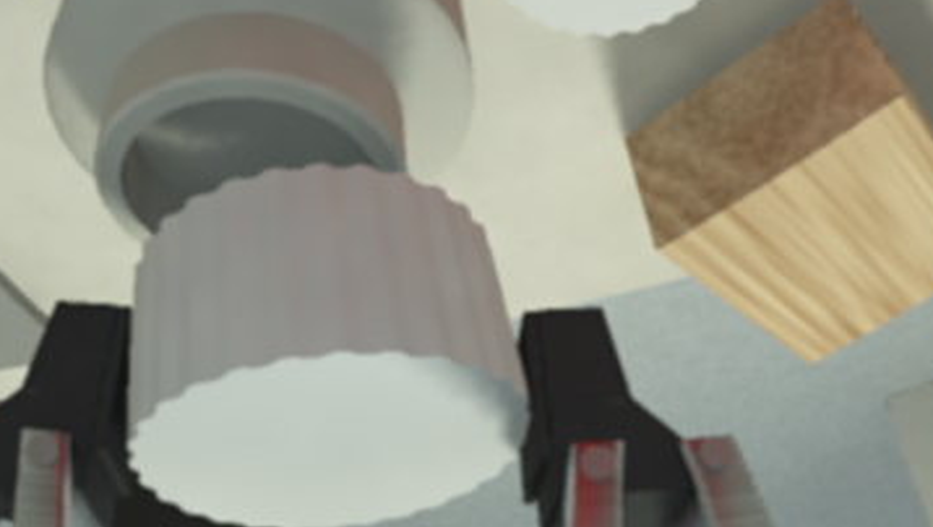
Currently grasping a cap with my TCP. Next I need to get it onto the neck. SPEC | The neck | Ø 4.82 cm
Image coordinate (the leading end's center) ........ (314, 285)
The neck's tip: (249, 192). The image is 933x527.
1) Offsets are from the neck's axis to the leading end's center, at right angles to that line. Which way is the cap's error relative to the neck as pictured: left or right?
Right
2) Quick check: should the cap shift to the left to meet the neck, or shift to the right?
It should shift to the left.
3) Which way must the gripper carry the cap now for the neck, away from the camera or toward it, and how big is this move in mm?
Toward the camera, 7 mm.
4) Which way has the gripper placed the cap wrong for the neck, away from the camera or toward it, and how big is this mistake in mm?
Away from the camera, 7 mm.
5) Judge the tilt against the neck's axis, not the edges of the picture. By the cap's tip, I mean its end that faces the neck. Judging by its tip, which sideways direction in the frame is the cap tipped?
Left
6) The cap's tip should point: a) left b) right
b
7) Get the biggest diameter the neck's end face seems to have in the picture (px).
304 px
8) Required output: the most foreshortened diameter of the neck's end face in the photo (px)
200 px
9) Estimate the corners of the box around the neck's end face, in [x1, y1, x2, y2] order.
[99, 79, 400, 281]
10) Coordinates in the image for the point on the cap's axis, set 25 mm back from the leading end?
(330, 434)
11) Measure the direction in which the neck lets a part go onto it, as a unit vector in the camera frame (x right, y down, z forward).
[-0.04, -0.63, 0.78]
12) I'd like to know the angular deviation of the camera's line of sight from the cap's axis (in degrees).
55°
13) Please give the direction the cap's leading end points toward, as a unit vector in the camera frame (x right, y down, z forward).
[-0.13, -0.63, 0.77]
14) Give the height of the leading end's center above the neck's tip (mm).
12 mm
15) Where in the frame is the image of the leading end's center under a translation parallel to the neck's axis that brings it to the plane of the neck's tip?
(315, 224)
